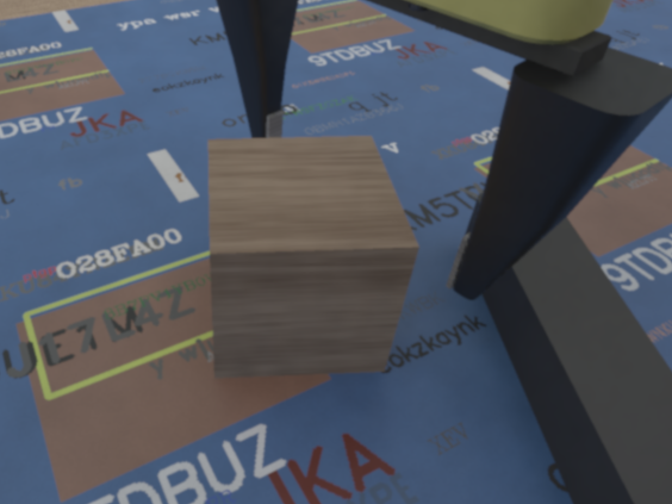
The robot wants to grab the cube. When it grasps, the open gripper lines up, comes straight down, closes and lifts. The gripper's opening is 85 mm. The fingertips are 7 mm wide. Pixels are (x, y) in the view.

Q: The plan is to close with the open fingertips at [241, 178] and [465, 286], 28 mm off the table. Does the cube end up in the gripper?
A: No
